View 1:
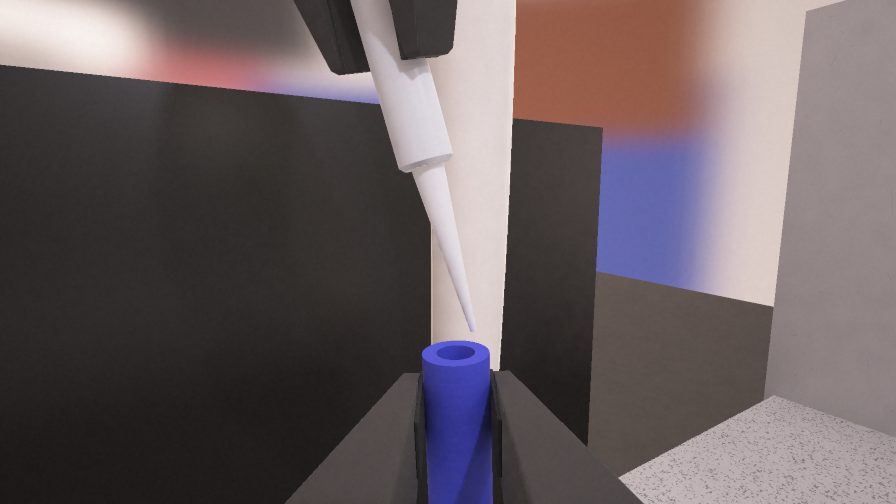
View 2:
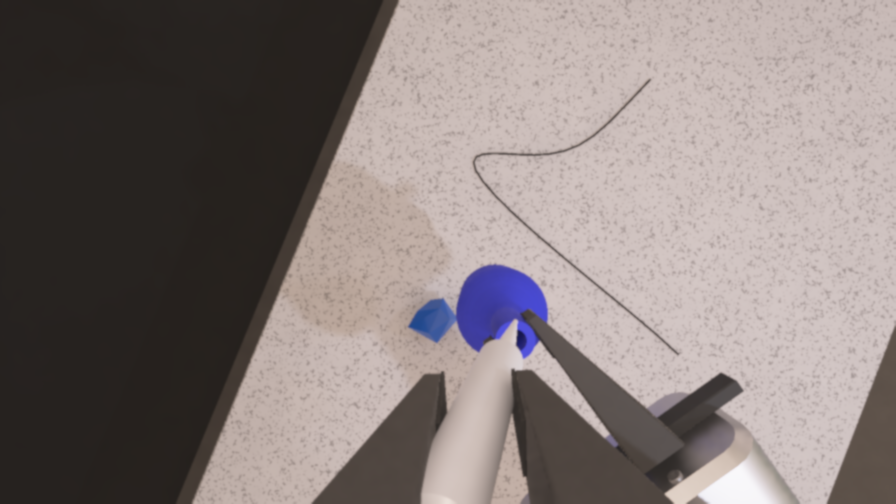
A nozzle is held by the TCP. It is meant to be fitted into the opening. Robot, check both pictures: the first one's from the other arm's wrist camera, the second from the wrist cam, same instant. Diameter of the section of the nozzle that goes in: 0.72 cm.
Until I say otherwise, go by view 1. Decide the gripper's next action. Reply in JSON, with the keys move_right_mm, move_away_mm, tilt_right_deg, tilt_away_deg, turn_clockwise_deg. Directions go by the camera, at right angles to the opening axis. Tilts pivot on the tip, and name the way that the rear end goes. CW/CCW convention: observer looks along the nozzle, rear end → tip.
{"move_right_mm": -4.0, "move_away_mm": -6.2, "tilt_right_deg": 14, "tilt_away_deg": -1, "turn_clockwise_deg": 0}
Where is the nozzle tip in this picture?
(473, 330)
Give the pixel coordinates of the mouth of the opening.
(455, 352)
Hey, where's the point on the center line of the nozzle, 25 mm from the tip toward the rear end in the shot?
(443, 224)
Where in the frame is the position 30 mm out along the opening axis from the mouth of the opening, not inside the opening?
(451, 211)
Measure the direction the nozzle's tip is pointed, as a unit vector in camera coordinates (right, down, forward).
[0.27, 0.95, 0.13]
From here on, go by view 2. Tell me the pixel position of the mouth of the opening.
(515, 340)
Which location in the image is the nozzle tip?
(515, 321)
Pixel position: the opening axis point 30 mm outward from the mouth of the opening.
(525, 361)
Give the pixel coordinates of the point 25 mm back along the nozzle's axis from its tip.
(506, 344)
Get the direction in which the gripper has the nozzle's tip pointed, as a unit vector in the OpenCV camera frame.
[0.24, -0.12, 0.96]
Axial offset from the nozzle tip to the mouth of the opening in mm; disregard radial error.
3 mm
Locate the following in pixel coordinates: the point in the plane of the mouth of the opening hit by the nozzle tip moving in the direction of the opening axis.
(514, 320)
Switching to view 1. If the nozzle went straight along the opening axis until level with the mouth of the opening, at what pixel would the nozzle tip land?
(473, 341)
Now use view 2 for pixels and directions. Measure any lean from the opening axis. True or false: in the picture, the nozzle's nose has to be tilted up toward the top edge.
False
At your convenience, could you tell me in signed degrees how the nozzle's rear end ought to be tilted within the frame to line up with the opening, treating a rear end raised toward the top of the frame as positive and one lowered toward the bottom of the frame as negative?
+7°
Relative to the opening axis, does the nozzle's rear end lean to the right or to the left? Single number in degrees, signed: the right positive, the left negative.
-12
